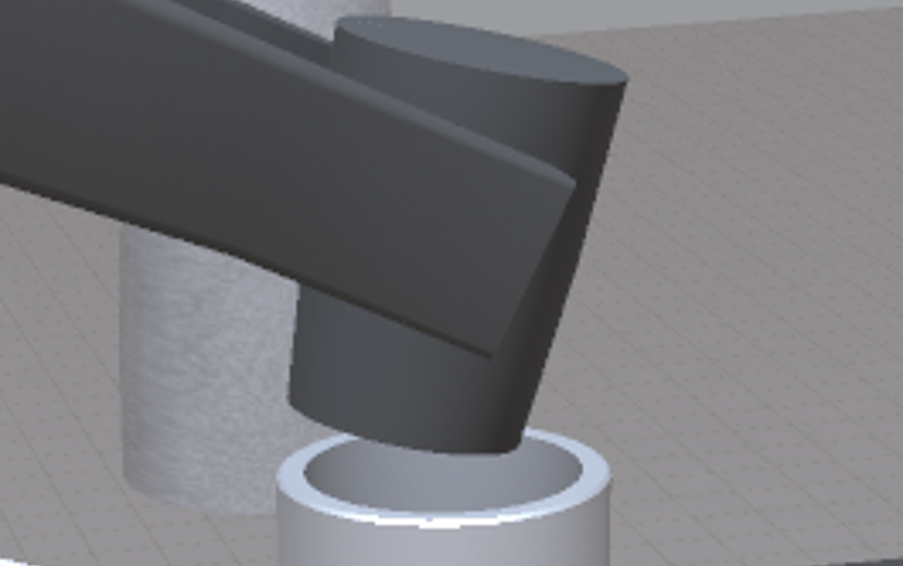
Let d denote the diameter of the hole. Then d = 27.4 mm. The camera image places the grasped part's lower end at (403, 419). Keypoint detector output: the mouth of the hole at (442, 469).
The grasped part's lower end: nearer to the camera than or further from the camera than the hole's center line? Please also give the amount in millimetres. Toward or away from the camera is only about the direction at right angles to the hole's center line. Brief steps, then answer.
Lower end at (403, 419), hole at (442, 469)
Gap along the axis ≈ 4.7 mm
Pushed straight in, it lands at (403, 465)
Its miss has a component of 4.4 px further from the camera
Scale that way ≈ 3.08 px/mm
Offset = 4.4 / 3.08 = 1.4 mm
Final answer: 1.4 mm further
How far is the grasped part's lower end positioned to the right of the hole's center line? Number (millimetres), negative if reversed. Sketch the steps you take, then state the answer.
Lower end at (403, 419), hole at (442, 469)
Gap along the axis ≈ 4.7 mm
Pushed straight in, it lands at (403, 465)
Its miss has a component of 39.2 px to the left
Scale that way ≈ 10.19 px/mm
Offset = 39.2 / 10.19 = 3.8 mm
Final answer: -3.8
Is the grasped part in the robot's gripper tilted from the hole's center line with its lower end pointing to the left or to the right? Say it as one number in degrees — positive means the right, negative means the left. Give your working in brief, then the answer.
Lower end at (403, 419)
30 mm back along its center line: (466, 119)
If it were straight, that would be at (401, 117)
The difference has a component of 65.9 px to the right
At about 10.52 px/mm, that's 65.9 / 10.52 = 6.3 mm
Its rear end leans asin(6.3 / 30) = 12° that way, so its lower end points to the left
Final answer: -12
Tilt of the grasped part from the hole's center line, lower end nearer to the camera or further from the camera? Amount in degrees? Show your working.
If it were straight, the grasped part would be seen about 73° from end-on
It's seen about 77° from end-on
Its rear end leans 77 - 73 = 4° further from the camera, so its lower end points nearer to the camera
Final answer: 4° nearer
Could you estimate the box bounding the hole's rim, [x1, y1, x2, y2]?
[303, 428, 582, 513]
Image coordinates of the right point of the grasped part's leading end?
(519, 442)
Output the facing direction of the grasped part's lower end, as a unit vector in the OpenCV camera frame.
[-0.17, 0.93, 0.33]
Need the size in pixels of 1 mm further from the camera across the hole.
3.1
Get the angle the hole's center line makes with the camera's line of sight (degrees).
72
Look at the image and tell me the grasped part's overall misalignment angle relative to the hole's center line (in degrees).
13
